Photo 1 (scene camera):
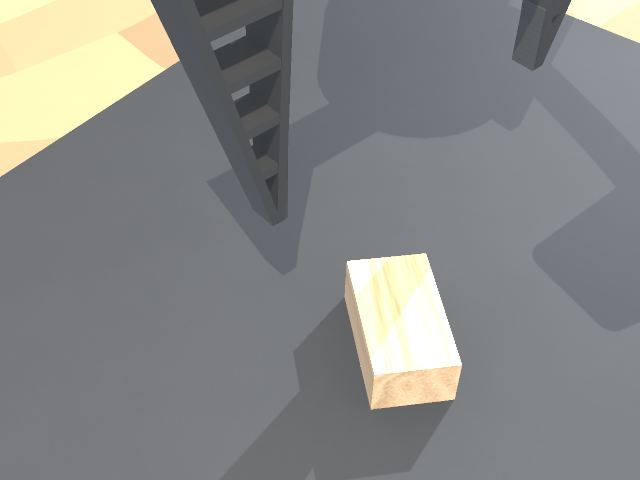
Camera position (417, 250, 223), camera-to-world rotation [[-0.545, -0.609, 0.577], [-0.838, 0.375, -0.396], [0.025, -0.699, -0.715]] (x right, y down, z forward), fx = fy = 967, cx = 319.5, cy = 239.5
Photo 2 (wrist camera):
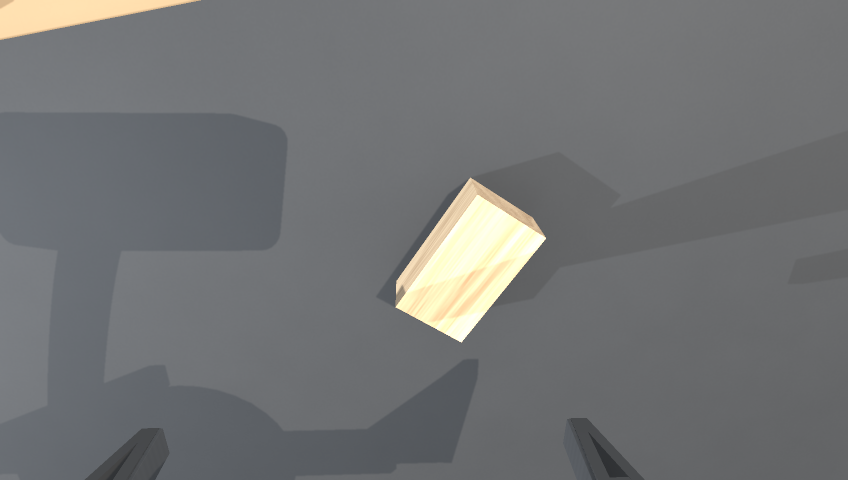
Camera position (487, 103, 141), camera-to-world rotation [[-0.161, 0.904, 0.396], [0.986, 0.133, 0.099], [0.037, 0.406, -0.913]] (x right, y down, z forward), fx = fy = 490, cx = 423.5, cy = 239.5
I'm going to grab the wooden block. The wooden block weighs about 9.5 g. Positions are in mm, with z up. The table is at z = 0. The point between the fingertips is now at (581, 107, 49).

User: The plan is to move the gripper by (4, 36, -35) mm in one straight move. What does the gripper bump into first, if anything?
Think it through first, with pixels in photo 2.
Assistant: Path of the gripper's tip: (368, 435) to (483, 371)
Height above the table: 49 mm to 14 mm
Nothing is in the way.
Answer: Nothing

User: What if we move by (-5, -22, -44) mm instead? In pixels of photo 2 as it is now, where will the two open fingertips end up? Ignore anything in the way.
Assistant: (156, 314) and (465, 309)

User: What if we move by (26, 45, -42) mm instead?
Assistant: (354, 415) and (629, 409)
